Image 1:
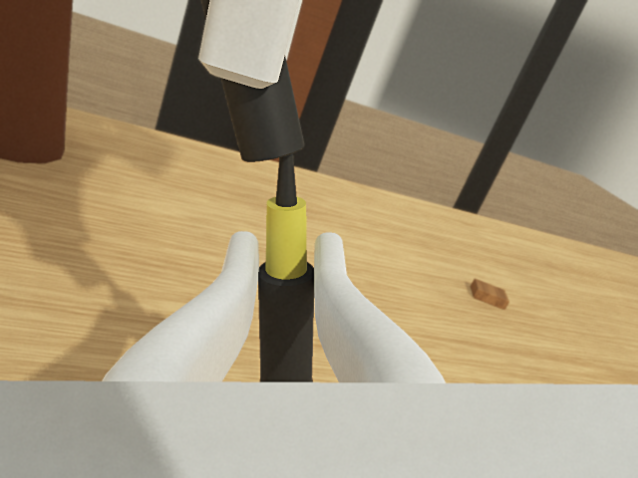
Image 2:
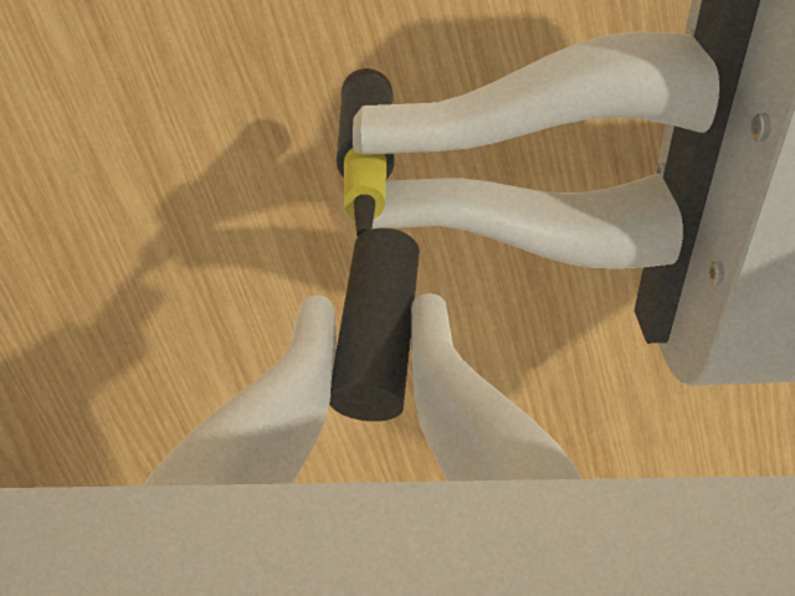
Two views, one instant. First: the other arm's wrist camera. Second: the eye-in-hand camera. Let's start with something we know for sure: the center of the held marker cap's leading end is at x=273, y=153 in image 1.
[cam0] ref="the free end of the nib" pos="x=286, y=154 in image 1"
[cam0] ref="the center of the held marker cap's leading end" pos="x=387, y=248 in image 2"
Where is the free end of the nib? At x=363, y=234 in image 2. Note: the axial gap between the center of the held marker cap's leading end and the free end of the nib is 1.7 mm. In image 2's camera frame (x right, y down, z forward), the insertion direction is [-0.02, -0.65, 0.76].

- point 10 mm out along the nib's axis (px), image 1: x=286, y=106
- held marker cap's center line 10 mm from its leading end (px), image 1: x=261, y=103
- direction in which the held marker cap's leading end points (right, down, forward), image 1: [0.20, 0.92, 0.33]
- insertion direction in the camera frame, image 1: [-0.03, 0.89, 0.45]
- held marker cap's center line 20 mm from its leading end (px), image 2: x=375, y=333
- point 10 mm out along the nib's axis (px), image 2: x=363, y=266
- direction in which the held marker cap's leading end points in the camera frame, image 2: [0.10, -0.81, 0.58]
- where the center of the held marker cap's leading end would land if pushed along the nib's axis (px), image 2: x=387, y=243
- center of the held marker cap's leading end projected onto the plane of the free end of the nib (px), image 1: x=273, y=161
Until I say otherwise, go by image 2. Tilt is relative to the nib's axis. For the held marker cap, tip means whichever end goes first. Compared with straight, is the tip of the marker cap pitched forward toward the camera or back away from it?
The tip is pitched forward toward the camera.
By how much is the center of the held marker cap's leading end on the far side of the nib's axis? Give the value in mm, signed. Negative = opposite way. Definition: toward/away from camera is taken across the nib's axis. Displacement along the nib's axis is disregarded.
2
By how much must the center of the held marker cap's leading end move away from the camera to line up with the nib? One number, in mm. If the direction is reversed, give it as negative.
-2
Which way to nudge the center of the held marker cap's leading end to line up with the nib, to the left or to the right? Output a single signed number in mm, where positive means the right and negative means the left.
-5
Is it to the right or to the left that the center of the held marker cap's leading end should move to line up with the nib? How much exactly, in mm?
5 mm left
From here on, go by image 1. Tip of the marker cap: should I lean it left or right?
Left.
